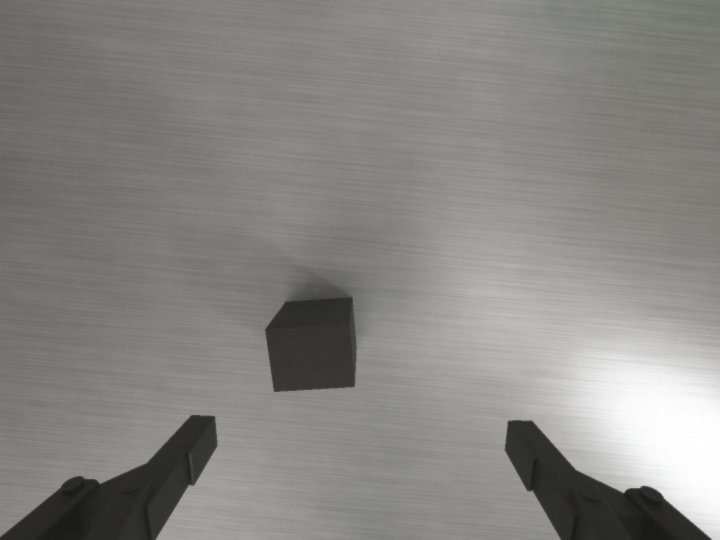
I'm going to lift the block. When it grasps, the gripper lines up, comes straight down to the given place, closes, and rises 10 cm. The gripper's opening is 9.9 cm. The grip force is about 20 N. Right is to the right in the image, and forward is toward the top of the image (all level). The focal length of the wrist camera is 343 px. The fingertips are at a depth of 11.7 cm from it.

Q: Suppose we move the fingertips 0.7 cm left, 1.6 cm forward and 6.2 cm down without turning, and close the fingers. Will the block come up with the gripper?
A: Yes.
